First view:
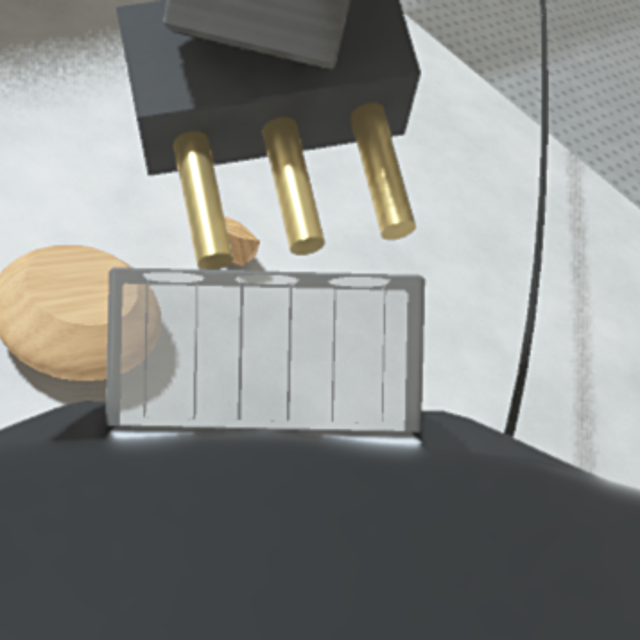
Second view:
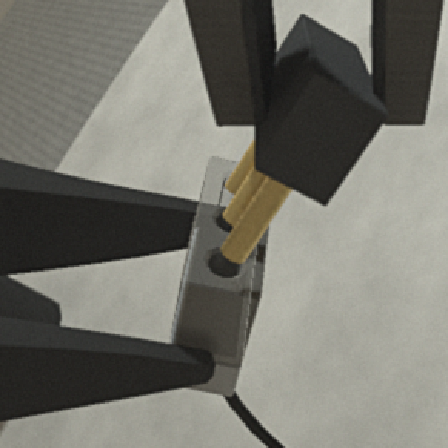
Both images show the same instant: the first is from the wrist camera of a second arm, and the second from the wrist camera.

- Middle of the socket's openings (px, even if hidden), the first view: (266,279)
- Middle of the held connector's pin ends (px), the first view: (307,246)
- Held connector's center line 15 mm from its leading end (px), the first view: (284,147)
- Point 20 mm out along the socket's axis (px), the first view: (269,123)
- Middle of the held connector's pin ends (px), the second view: (234,219)
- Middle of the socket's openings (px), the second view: (232,219)
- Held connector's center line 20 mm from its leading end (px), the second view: (290,132)
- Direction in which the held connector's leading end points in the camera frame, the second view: [-0.55, 0.80, 0.23]
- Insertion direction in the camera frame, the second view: [-0.28, 0.82, 0.50]
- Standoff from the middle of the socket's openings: 4 mm
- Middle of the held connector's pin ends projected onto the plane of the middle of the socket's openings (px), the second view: (229,237)
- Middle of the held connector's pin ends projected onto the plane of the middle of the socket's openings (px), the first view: (306,280)
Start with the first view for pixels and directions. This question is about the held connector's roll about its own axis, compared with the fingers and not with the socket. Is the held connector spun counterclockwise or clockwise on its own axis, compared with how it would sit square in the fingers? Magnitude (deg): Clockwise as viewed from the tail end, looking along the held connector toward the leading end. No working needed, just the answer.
9 degrees counterclockwise
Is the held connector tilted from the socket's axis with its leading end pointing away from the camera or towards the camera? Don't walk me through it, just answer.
Towards
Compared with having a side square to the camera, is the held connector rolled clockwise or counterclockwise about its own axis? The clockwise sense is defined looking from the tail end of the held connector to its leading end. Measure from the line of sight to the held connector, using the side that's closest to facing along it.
Counterclockwise
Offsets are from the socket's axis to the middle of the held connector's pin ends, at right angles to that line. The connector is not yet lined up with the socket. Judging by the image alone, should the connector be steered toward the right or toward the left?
Toward the left
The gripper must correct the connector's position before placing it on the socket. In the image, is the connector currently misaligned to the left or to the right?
To the right
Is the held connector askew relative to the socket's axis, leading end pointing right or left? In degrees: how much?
13 degrees right
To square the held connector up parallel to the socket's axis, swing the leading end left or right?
Left
